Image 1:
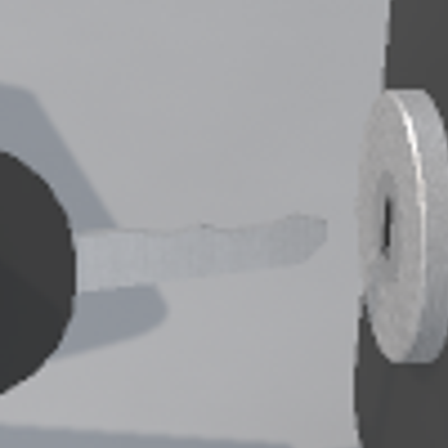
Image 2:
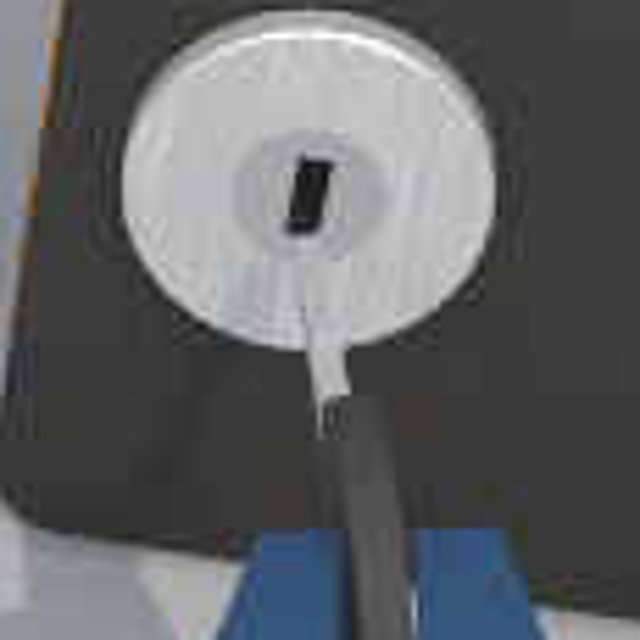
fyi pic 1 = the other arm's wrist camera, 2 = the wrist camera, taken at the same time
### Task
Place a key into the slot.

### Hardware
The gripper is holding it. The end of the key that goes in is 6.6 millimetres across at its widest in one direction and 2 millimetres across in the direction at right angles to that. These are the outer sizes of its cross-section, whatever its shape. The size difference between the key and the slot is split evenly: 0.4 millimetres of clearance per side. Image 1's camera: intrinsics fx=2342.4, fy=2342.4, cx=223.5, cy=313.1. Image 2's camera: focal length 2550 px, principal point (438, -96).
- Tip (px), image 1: (324, 229)
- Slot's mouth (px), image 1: (387, 227)
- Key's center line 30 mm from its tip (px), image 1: (57, 262)
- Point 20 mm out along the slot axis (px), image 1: (208, 234)
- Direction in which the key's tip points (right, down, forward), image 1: [0.95, -0.13, 0.27]
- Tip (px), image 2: (306, 245)
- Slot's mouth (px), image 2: (308, 197)
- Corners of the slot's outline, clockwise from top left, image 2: (299, 155), (334, 161), (317, 239), (283, 233)
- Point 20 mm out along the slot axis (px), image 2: (300, 342)
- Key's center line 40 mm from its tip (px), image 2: (367, 604)
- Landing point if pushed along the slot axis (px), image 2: (309, 197)
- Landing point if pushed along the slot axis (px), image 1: (387, 227)

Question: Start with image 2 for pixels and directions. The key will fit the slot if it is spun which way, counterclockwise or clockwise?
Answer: clockwise

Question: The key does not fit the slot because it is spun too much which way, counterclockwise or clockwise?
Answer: counterclockwise

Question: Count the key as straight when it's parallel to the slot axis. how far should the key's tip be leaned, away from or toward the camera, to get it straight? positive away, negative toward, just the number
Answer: +2°

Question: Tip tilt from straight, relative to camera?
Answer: 2° toward the camera.

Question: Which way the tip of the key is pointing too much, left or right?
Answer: It points too much to the left.
